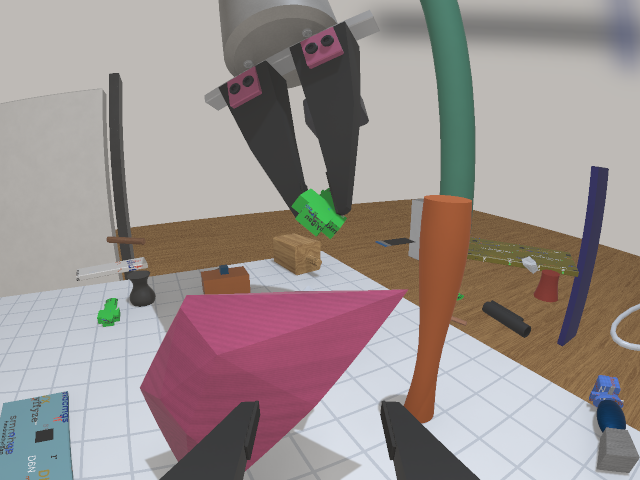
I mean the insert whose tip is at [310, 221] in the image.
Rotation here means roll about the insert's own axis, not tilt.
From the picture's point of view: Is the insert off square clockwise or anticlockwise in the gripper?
anticlockwise
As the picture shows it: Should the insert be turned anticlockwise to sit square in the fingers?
no
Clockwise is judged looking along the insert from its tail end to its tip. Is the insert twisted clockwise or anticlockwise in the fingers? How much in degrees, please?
clockwise, 29°
